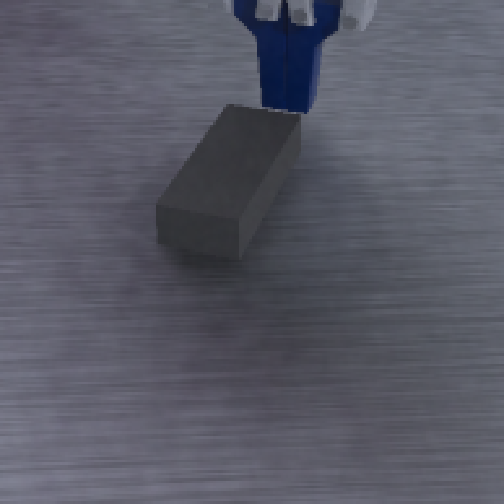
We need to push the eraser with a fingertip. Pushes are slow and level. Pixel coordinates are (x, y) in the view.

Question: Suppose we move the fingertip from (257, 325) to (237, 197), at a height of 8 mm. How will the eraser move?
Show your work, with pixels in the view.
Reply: In the view, it goes mostly up.
The center of mass is at (233, 176).
The push's line passes through the center of mass.
Pushing up, through the center of mass, slides it with almost no turn.
Answer: It slides along with almost no turn.
